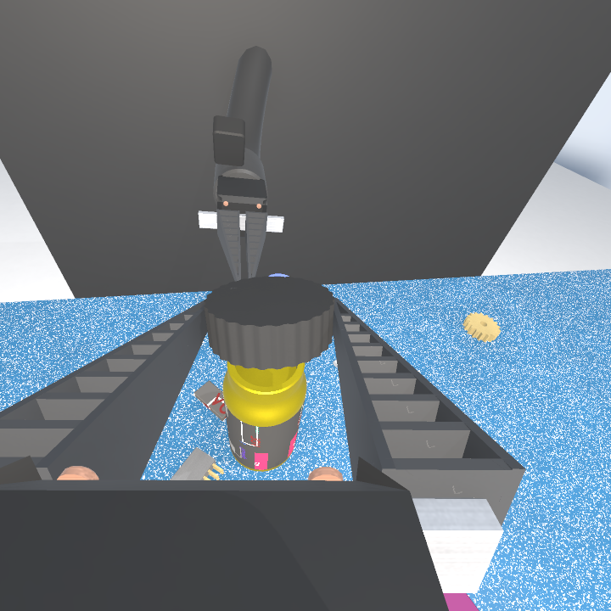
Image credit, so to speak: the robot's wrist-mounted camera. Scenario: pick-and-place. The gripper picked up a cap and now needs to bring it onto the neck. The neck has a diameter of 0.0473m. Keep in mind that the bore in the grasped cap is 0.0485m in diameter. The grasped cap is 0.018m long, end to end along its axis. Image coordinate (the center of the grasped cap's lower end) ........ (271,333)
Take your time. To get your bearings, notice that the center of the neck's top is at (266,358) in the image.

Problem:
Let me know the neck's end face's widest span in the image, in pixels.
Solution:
75 px
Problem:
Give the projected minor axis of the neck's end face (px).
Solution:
61 px
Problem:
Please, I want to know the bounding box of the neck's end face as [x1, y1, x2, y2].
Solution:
[228, 331, 303, 392]
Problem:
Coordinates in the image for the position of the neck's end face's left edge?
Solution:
(228,357)
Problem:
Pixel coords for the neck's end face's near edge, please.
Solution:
(264,392)
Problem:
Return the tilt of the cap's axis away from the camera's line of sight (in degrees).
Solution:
60.9°
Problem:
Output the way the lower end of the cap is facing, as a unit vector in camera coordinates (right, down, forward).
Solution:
[-0.01, 0.91, 0.41]
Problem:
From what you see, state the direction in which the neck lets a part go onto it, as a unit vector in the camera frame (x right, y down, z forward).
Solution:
[-0.11, 0.72, 0.69]
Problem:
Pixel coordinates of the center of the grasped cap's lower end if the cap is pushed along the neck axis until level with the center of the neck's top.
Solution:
(268,394)
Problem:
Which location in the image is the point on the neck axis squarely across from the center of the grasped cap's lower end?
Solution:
(269,296)
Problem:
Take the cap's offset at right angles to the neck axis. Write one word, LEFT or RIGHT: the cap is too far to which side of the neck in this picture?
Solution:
RIGHT
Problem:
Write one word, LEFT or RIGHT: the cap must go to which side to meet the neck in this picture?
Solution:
LEFT
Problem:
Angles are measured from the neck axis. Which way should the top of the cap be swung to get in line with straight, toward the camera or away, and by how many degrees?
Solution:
Toward the camera, 19.9°
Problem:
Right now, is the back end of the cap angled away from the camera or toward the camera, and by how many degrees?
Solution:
Away from the camera, 19.9 degrees
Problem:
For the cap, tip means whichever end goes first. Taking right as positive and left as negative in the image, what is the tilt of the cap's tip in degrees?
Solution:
4.7°
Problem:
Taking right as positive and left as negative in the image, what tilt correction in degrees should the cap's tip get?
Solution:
-4.7°
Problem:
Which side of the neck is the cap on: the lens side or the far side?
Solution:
the lens side
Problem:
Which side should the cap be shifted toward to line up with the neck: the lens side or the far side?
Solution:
the far side
